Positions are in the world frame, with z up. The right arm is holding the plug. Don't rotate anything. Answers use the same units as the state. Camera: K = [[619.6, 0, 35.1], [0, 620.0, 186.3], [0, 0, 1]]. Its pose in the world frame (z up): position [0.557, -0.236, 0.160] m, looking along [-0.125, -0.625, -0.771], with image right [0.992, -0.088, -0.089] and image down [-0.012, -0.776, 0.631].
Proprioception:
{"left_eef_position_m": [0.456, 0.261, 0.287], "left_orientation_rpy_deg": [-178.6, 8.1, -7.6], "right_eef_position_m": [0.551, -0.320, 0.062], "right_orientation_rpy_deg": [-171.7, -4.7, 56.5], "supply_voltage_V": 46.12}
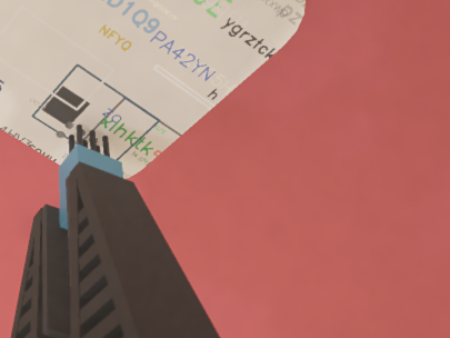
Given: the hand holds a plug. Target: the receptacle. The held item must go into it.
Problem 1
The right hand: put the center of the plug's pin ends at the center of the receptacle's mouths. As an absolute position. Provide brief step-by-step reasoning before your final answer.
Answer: Now at [0.551, -0.320, 0.062]
Move by [-0.003, -0.001, -0.001]
x: 0.551 - 0.003 = 0.548
y: -0.320 - 0.001 = -0.321
z: 0.062 - 0.001 = 0.061
Answer: [0.548, -0.321, 0.061]

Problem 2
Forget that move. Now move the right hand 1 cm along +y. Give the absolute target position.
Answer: [0.551, -0.310, 0.062]
